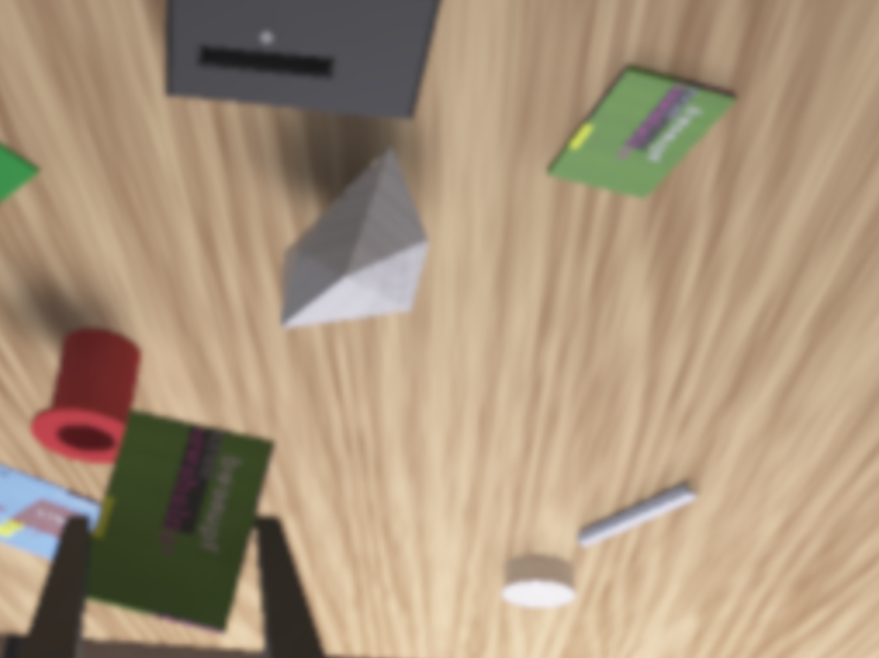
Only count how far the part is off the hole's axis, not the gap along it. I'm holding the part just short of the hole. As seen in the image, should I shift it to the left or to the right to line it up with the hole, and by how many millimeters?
To the right, 1 mm
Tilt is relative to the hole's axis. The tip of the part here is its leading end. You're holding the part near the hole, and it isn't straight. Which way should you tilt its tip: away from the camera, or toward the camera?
away
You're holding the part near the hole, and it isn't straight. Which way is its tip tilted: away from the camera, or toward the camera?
toward
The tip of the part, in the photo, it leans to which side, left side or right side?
right
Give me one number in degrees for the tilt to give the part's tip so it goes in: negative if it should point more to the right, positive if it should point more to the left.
+7°
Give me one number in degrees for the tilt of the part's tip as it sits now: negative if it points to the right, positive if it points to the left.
-7°
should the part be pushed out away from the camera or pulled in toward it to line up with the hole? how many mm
pulled in toward the camera, 15 mm
